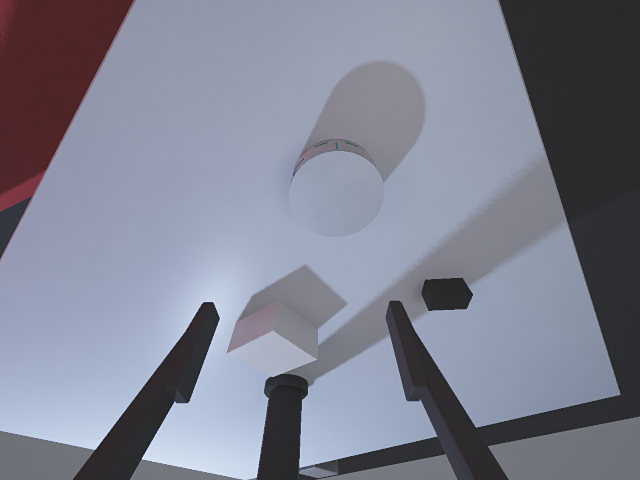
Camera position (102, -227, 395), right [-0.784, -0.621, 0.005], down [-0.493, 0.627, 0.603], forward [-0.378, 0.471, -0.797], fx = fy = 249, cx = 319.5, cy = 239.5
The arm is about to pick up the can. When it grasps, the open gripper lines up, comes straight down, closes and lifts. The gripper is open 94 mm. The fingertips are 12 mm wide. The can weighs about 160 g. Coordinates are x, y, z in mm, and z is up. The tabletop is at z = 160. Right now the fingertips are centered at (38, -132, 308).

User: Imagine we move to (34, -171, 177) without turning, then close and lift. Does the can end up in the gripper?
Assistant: Yes.

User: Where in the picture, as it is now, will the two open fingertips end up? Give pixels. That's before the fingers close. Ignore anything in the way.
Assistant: (286, 171) and (390, 170)

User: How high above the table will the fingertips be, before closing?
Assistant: 17 mm

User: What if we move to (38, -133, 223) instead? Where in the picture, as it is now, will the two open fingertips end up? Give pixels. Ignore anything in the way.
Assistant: (251, 223) and (365, 222)

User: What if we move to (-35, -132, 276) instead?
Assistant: (319, 311) and (442, 310)

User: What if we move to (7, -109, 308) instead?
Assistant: (247, 345) and (393, 344)

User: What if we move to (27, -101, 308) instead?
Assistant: (213, 341) and (363, 340)
